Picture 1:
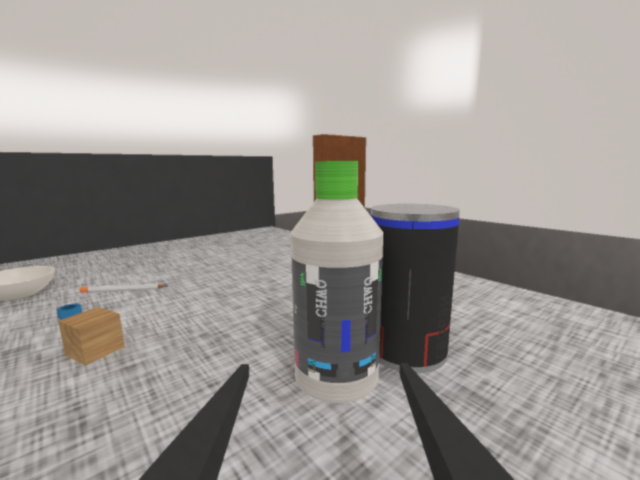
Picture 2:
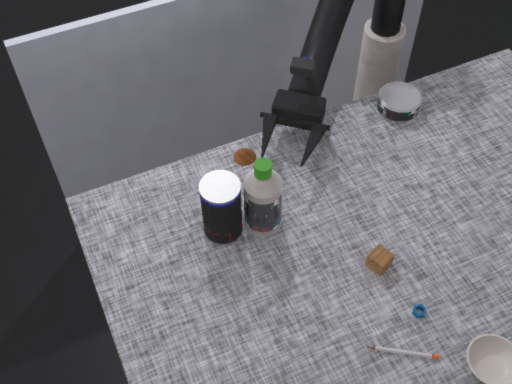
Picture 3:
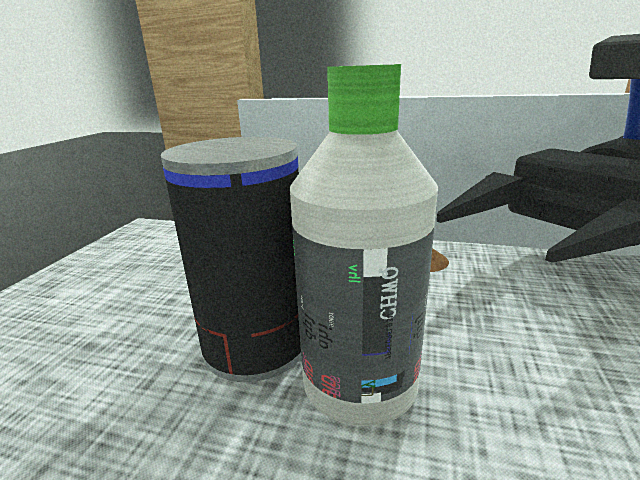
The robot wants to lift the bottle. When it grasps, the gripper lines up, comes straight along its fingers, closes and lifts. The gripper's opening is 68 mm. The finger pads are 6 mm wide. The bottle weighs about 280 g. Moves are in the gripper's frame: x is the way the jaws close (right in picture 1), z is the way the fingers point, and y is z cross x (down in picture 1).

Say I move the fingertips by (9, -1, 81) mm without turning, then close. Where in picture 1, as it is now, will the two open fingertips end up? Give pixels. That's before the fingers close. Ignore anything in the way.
(287, 297) and (384, 297)

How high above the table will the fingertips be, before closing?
65 mm

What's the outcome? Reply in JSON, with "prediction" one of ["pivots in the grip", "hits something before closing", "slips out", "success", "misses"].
{"prediction": "success"}
